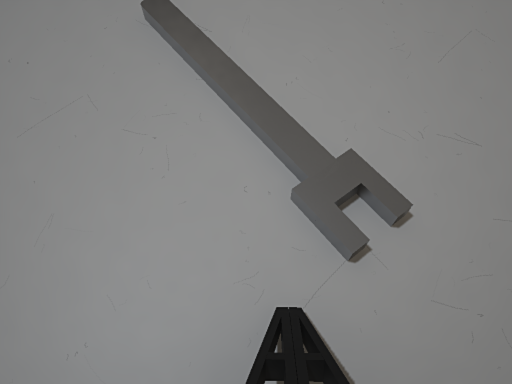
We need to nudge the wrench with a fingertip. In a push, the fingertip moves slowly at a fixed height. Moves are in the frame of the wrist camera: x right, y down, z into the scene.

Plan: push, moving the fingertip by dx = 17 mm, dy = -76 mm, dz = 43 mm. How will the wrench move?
It slides, and turns counterclockwise by about 15° (seen from above).
